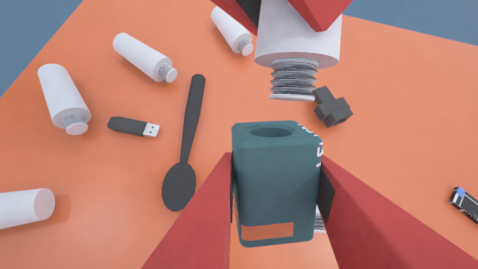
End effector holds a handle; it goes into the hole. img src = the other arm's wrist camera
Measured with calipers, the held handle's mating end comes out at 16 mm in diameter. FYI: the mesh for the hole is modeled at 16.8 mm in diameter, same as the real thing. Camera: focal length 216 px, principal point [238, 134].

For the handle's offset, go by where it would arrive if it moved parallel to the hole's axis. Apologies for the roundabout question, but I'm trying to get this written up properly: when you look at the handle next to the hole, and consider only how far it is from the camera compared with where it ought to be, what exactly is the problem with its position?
It's too close to the camera
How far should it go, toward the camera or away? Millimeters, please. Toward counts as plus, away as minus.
-6.2 mm
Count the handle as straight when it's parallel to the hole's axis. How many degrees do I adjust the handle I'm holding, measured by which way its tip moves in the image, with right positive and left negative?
3°
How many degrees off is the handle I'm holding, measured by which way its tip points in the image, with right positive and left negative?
-3°
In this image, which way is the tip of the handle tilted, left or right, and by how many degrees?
Left, 3 degrees
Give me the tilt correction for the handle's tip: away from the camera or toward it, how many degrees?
Away from the camera, 11°
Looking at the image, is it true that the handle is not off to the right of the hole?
No
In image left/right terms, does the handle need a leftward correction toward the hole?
Yes
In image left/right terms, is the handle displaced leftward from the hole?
No
